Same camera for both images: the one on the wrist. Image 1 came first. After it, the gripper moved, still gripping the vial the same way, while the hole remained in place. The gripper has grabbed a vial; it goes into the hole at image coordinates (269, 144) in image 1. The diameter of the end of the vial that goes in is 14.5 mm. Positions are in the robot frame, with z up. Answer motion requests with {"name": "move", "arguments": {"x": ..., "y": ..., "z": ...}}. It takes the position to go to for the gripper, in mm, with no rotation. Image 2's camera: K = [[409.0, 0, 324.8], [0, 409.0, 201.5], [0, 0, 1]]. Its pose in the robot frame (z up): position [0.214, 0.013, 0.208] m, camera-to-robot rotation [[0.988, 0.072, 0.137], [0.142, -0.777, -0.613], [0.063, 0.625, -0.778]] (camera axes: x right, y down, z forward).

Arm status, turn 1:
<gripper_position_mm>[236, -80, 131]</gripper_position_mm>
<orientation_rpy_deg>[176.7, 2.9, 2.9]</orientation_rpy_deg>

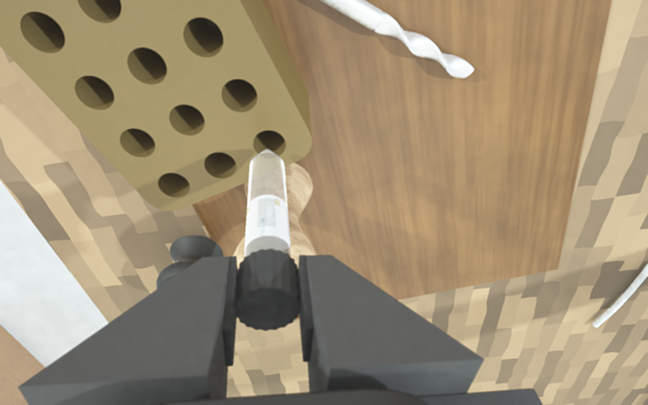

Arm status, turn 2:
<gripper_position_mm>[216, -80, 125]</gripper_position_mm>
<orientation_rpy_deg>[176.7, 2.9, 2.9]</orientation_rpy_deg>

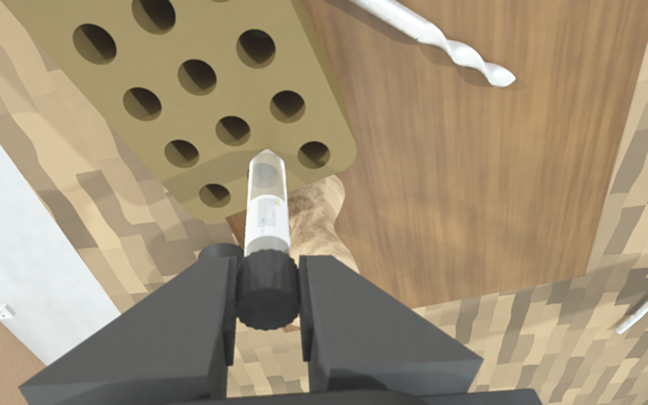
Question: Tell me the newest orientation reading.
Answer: [176.7, 2.9, 2.9]
